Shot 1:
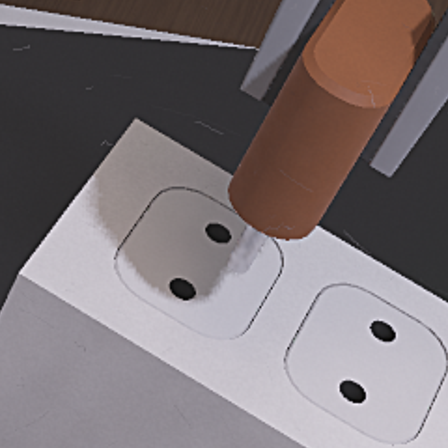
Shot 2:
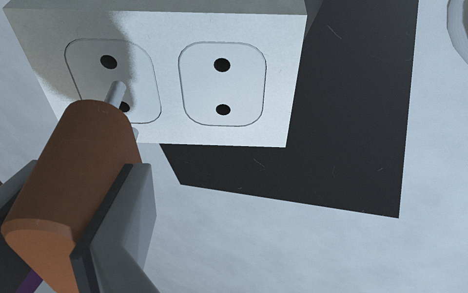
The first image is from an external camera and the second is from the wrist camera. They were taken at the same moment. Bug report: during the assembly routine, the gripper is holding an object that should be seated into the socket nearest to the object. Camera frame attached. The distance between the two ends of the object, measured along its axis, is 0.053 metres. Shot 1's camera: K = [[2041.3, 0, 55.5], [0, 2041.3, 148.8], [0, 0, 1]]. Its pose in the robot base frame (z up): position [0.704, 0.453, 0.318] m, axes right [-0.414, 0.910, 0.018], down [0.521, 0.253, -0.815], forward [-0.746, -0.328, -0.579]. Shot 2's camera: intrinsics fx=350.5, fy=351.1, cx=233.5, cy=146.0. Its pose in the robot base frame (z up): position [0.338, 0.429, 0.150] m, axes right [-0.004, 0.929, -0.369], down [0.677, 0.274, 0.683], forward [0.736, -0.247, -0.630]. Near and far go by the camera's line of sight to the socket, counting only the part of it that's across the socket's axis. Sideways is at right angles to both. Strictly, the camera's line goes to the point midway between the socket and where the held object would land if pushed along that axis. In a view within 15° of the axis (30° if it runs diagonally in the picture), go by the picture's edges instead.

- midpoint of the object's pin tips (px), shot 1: (254, 237)
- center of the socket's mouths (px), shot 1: (200, 260)
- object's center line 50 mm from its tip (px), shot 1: (366, 45)
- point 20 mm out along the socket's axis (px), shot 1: (240, 190)
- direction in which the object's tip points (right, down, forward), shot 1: [-0.32, 0.68, 0.66]
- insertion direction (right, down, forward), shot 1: [-0.32, 0.68, 0.66]
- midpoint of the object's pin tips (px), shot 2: (126, 109)
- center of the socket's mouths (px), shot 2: (115, 85)
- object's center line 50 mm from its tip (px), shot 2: (71, 258)
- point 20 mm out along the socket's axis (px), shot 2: (98, 126)
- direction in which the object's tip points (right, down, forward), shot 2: [0.04, -0.74, 0.68]
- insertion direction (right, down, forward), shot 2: [0.04, -0.74, 0.68]
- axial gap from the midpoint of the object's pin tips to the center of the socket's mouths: 11.9 mm
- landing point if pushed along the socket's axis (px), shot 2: (134, 86)
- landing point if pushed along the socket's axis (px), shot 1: (230, 278)
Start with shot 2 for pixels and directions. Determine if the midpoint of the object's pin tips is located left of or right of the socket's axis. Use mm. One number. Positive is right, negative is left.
5.8
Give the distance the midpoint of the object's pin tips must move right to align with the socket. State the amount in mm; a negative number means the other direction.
-5.8
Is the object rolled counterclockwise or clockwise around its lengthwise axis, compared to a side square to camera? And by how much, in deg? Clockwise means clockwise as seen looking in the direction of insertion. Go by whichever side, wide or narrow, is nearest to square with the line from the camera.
counterclockwise, 27 deg
